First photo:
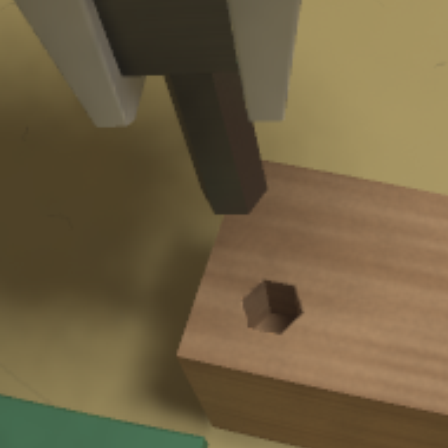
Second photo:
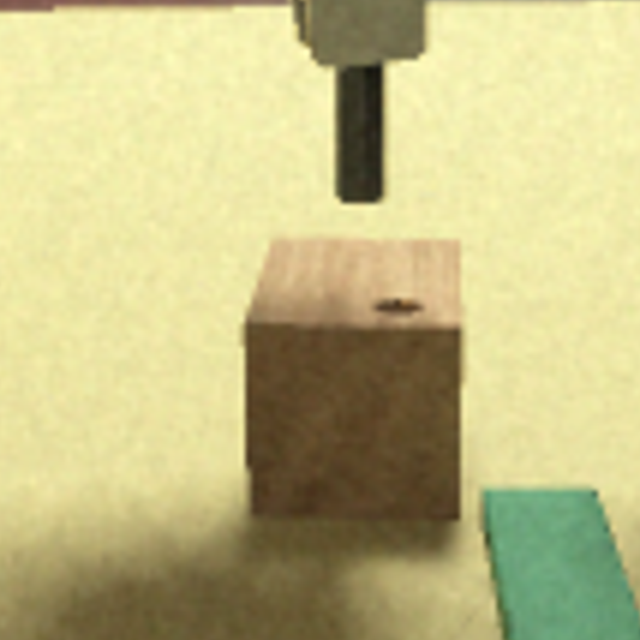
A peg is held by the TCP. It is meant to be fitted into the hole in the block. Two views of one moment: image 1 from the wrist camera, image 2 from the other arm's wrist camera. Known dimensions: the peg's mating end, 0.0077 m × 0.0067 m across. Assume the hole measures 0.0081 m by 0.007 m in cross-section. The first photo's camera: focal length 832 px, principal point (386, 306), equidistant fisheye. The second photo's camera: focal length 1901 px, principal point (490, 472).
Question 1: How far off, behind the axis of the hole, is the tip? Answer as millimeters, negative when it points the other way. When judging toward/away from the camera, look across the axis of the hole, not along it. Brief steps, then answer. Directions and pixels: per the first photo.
The first photo: tip at (234, 189), hole at (271, 305)
The second photo: tip at (359, 197), hole at (398, 306)
Let g be the gap along the axis, d the offset away from the first photo's camera, and s the offset to the right in the first photo
s ≈ -1.6 mm
In the first photo it looks 13.8 mm out along the axis: 0.44 g + 0.9 d + 0.02 s = 13.8
In the second photo it looks 15.3 mm out along the axis: 0.96 g - 0.12 d + 0.25 s = 15.3
Solving: g = 17.2 mm, d = 6.9 mm
Final answer: 6.9
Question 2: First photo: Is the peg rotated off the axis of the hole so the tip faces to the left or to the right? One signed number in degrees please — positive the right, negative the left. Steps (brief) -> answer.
Tip at (234, 189)
20 mm back along its center line: (202, 73)
If it were straight, that would be at (211, 73)
The difference has a component of 8.6 px to the left
At about 10.61 px/mm, that's 8.6 / 10.61 = 0.8 mm
Its tail end leans asin(0.8 / 20) = 2° that way, so its tip points to the right
Final answer: 2
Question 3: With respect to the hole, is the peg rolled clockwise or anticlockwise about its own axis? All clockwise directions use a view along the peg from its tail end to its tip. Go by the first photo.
Anticlockwise
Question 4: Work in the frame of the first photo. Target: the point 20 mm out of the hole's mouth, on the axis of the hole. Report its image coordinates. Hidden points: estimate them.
(256, 224)
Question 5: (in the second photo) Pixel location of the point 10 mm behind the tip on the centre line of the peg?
(360, 127)
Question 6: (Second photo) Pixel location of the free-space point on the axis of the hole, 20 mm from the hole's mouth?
(399, 171)
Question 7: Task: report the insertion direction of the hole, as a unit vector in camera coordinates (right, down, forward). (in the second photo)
[-0.02, 0.93, 0.36]
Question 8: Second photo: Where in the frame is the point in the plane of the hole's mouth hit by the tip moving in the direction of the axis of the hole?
(359, 314)
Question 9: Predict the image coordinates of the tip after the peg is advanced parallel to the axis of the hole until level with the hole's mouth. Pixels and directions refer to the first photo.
(249, 262)
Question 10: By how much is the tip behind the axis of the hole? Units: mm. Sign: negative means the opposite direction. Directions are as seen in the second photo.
-4.3
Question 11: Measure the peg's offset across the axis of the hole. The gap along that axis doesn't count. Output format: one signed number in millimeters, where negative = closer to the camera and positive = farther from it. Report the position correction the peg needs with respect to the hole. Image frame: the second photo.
4.3
